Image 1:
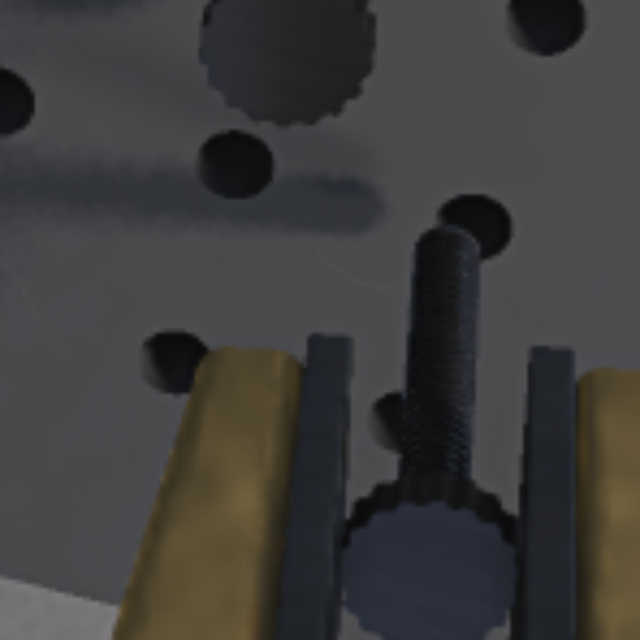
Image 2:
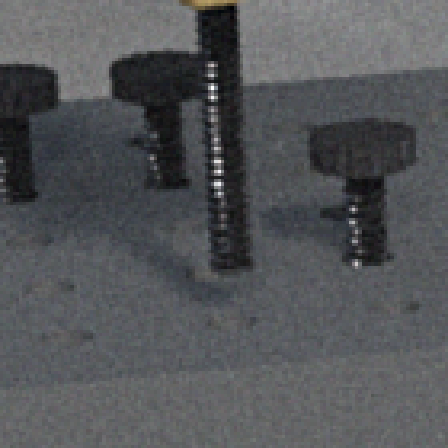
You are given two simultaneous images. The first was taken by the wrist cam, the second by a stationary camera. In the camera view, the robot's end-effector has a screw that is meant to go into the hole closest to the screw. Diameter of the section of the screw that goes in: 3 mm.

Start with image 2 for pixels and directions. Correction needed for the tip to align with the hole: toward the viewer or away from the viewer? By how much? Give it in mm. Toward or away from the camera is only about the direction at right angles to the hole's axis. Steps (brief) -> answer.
Image 2: tip at [232, 268], hole at [231, 322]
Image 1: tip at [447, 251], hole at [472, 227]
Let g be the gap along the axis, d the offset away from image 2's camera, and s the offset to the right in image 2
s ≈ 0.3 mm
In image 2 it looks 3.5 mm out along the axis: 0.95 g + 0.31 d = 3.5
In image 1 it looks -1.1 mm across the axis (right is positive): -0.93 d + 0.36 s = -1.1
Solving: g = 3.3 mm, d = 1.3 mm
Answer: 1.3 mm toward
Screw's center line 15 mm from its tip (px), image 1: [436, 445]
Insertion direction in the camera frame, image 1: [0.08, -0.54, 0.84]
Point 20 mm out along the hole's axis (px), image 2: [213, 22]
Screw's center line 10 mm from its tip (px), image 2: [223, 119]
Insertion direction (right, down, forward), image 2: [0.04, 0.90, 0.43]
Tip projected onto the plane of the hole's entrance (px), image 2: [235, 315]
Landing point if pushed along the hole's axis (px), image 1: [449, 213]
